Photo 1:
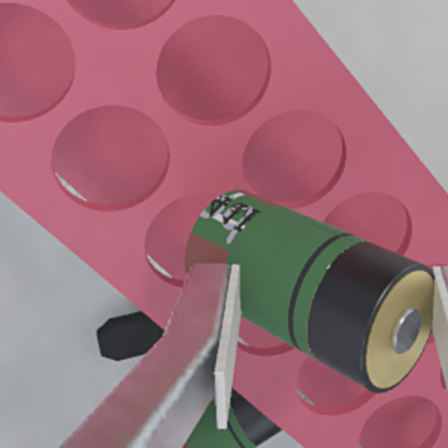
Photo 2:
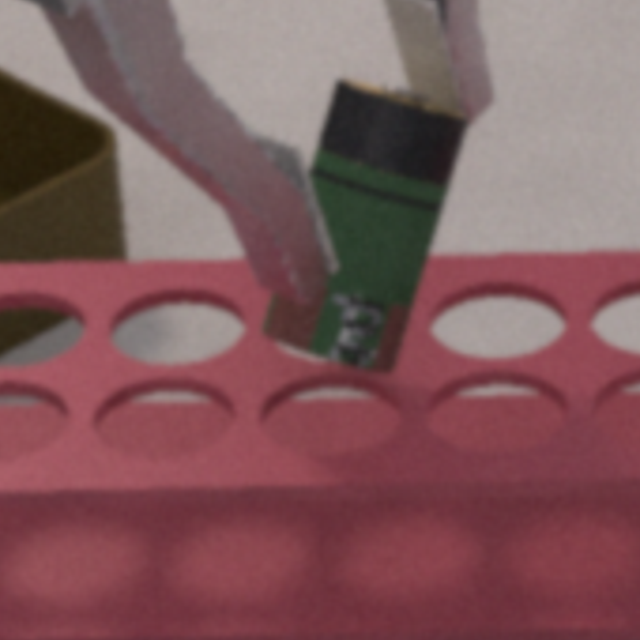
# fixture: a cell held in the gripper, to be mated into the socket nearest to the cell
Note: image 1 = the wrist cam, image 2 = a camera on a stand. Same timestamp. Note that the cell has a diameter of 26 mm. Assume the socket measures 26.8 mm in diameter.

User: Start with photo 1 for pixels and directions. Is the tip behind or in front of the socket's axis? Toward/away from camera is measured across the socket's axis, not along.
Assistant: In front
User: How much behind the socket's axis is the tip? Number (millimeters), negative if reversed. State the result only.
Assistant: -3.2
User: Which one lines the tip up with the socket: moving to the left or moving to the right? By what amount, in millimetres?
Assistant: Left, 6.1 mm
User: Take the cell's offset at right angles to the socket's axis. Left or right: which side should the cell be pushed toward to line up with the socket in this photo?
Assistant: left
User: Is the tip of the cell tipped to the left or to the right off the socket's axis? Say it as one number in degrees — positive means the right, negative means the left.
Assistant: -32
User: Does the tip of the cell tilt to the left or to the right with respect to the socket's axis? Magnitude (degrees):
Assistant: Left, 32°
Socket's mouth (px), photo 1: (199, 241)
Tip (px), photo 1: (225, 242)
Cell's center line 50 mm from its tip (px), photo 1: (403, 329)
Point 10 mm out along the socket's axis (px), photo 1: (205, 263)
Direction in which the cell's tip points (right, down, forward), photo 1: [-0.73, -0.20, 0.65]
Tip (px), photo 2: (327, 352)
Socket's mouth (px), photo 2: (330, 414)
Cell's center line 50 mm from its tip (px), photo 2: (404, 97)
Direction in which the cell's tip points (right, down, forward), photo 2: [-0.29, 0.95, 0.08]
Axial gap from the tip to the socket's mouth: 9.4 mm
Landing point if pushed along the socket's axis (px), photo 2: (329, 393)
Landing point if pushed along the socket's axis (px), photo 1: (219, 223)
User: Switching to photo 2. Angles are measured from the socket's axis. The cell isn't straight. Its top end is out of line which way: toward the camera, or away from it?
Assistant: away
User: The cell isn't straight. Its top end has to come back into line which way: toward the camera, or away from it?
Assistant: toward
